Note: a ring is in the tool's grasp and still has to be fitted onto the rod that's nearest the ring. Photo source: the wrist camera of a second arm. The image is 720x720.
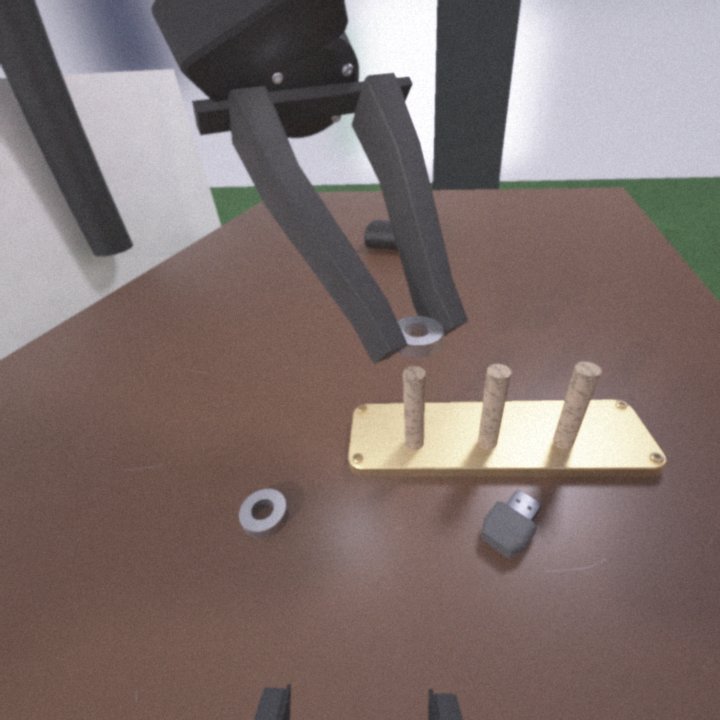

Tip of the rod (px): (414, 373)
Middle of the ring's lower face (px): (417, 343)
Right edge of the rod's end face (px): (425, 373)
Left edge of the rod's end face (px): (403, 373)
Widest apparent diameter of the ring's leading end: 50 px
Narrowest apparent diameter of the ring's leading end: 29 px
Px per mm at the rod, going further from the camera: 1.4
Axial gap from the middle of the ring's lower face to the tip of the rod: 15 mm
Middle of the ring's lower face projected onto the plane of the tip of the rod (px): (417, 369)
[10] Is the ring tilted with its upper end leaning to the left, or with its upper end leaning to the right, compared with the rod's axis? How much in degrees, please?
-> 1 degree right
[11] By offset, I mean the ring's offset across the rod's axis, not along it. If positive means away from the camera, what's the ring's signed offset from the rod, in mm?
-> +3 mm
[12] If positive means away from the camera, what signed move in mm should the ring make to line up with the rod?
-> -3 mm
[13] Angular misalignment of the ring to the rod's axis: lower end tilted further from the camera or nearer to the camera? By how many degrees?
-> 1 degree further
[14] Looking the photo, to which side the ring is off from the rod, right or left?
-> Right
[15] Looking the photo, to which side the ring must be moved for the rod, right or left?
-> Left
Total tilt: 2 degrees
